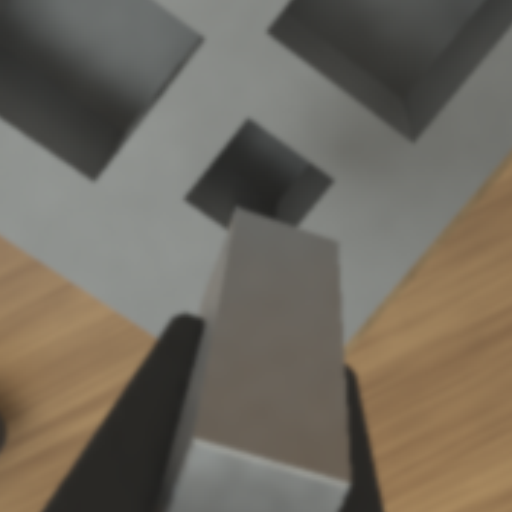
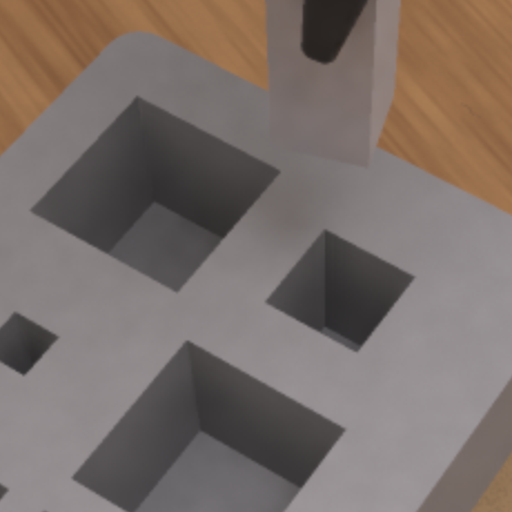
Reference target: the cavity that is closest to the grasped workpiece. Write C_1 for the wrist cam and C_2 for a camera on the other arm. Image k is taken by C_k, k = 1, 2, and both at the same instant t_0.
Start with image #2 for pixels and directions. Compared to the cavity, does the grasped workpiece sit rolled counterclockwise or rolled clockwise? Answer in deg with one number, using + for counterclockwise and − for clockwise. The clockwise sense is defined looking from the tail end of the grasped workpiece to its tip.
17.3
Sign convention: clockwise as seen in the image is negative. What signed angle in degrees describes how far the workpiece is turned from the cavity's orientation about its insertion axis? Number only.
17.3
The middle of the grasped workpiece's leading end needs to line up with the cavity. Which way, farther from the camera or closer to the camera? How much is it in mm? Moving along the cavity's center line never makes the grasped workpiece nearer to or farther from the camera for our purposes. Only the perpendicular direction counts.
Closer, 4.4 mm
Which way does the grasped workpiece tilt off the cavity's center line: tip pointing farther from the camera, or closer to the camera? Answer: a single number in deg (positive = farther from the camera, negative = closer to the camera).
-0.8
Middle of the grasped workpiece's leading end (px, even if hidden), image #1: (269,270)
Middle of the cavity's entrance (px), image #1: (259,189)
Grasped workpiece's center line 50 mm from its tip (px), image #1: (254,431)
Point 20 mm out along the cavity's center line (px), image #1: (252,224)
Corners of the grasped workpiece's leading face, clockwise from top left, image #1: (238,209), (335,241), (300,328), (204,298)
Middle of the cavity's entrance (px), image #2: (340,289)
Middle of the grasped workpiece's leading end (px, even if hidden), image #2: (333,121)
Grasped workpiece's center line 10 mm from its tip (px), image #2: (333,81)
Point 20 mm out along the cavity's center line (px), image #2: (341,228)
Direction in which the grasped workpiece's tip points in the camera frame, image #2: [-0.03, 0.44, 0.90]
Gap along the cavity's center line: 44.7 mm
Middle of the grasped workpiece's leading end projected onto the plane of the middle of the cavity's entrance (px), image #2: (332,272)
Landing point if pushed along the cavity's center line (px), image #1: (280,183)
